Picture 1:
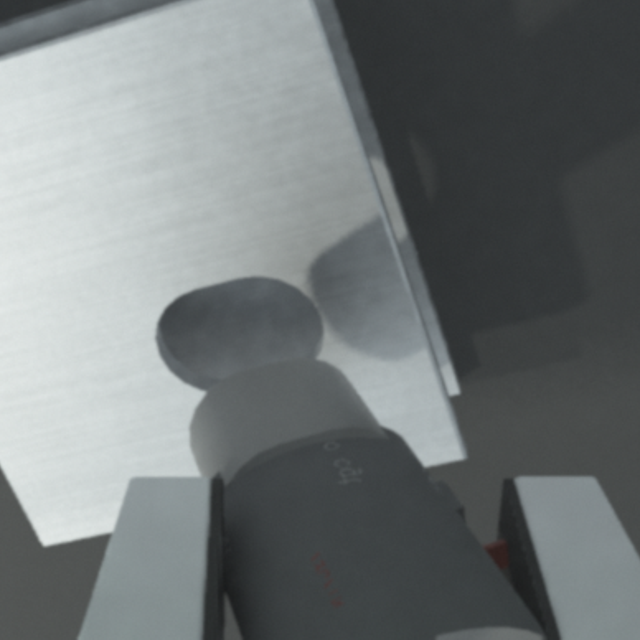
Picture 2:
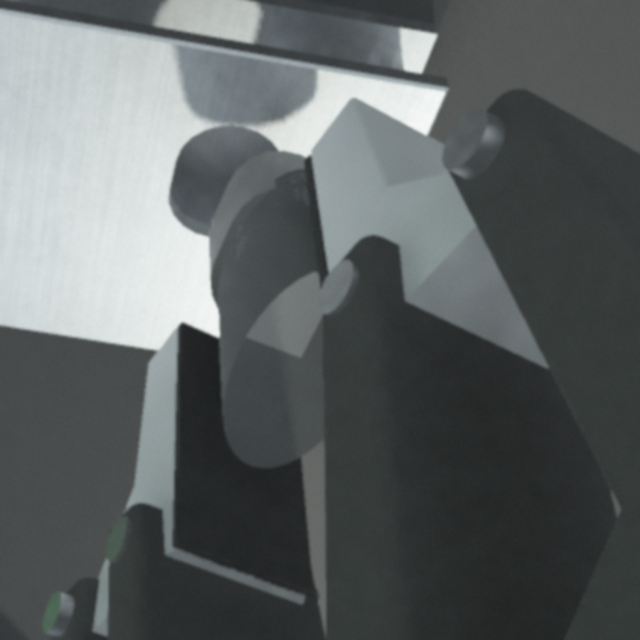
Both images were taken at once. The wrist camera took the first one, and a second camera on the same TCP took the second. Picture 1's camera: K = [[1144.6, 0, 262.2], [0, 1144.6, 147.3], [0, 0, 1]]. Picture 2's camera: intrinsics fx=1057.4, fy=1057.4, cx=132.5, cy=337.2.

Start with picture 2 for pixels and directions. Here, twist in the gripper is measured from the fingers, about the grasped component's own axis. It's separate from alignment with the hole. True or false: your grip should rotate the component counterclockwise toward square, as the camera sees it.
False
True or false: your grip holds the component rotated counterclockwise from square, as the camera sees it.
True
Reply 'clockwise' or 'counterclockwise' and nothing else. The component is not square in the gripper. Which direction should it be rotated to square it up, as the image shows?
clockwise
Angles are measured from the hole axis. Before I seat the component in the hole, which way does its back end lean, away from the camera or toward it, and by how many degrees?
Toward the camera, by 21 degrees.
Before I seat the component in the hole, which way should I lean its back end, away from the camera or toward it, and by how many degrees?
Away from the camera, by 21 degrees.
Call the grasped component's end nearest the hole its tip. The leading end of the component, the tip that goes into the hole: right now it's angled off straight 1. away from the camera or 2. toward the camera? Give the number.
1
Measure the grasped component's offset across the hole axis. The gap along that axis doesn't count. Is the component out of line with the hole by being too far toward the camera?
Yes
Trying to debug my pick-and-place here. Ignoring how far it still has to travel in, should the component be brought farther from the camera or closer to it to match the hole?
Farther
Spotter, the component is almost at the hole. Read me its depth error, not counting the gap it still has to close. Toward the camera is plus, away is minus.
+1.7 mm
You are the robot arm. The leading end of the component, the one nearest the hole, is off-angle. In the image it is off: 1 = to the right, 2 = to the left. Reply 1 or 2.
2
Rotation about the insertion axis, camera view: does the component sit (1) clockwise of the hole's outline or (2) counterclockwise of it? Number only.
1
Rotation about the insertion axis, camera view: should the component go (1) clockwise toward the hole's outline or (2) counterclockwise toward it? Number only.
2
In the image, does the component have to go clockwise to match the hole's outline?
No.
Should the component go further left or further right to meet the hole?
left
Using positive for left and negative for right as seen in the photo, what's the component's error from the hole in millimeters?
-6.0 mm
